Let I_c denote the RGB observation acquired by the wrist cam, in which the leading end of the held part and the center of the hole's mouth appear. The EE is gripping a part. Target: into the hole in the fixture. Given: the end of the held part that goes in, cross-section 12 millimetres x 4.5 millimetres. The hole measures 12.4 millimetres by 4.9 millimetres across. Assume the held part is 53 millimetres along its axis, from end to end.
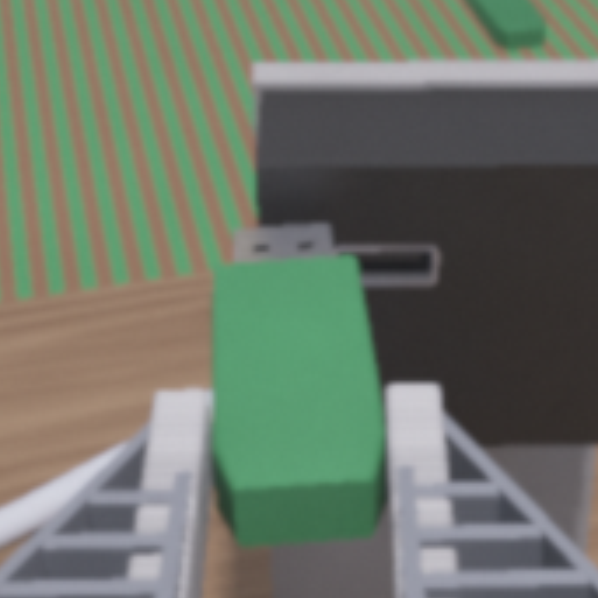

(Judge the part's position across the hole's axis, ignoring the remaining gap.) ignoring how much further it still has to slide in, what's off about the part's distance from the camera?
it's too close
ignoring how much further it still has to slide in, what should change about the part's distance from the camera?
make it farther
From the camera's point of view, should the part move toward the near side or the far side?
Toward the far side.
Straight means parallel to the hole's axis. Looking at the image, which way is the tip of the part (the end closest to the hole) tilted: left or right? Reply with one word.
left
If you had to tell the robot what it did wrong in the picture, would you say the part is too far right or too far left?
I'd say it's too far left.
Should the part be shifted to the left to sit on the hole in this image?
No
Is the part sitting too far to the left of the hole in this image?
Yes
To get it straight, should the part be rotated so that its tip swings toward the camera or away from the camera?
Toward the camera
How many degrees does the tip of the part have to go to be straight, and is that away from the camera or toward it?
7.1°, toward the camera
